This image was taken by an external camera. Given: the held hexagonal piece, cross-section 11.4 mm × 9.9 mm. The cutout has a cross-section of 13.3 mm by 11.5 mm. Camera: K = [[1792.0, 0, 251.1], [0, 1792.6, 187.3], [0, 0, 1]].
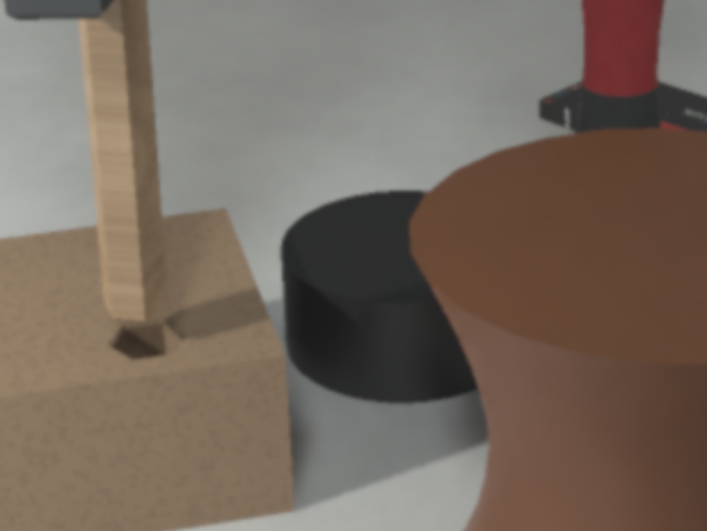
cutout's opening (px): (148, 338)
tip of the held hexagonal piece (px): (136, 304)
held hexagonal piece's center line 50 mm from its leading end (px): (115, 44)
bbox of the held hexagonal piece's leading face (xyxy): [105, 287, 167, 322]
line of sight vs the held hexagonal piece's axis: 55.5 deg
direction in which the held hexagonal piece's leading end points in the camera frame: [0.03, 0.86, 0.52]
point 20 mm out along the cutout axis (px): (138, 237)
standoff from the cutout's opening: 7 mm
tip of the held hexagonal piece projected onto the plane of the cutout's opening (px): (139, 340)
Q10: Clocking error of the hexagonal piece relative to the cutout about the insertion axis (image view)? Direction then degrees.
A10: CW 22.4 deg
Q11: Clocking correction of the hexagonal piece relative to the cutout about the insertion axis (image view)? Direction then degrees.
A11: CCW 22.4 deg
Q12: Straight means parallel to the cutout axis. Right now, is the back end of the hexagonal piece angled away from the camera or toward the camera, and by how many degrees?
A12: Toward the camera, 5.3 degrees
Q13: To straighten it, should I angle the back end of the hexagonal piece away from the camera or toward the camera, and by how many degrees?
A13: Away from the camera, 5.3 degrees
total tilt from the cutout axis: 5.4 deg
